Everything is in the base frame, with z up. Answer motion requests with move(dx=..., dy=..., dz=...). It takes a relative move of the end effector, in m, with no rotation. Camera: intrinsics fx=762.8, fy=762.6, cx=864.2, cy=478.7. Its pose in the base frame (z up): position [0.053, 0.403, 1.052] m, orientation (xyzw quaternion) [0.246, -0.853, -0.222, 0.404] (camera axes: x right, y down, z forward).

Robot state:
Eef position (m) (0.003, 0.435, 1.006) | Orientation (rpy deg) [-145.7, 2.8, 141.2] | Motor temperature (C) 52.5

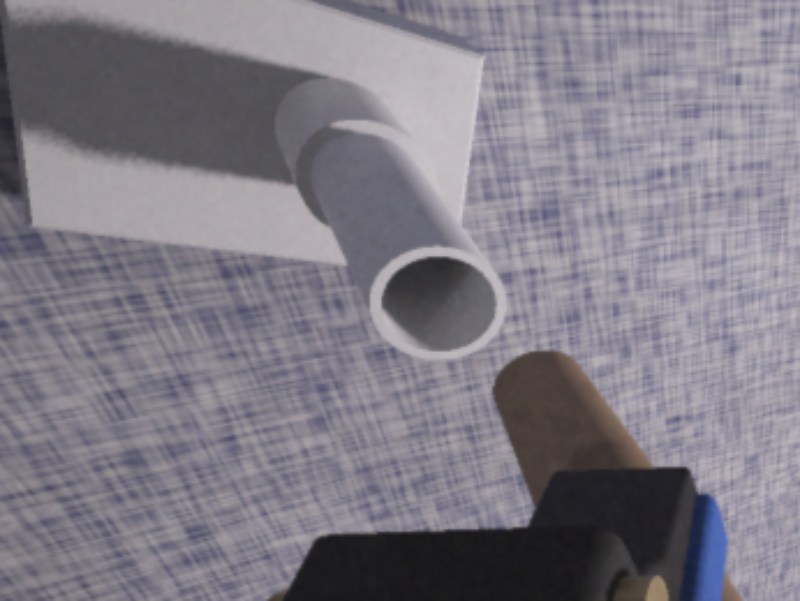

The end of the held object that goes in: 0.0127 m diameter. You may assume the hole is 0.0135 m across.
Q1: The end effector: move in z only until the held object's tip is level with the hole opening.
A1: move(dx=0.000, dy=0.000, dz=-0.025)
